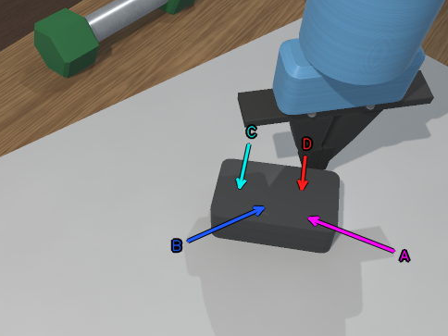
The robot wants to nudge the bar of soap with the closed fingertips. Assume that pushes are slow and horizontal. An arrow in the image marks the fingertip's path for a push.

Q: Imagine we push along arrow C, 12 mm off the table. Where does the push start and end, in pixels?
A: From (248, 144) to (239, 187)

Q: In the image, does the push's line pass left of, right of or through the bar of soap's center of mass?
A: Left of it

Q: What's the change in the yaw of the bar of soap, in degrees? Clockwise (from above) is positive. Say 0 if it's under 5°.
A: -27
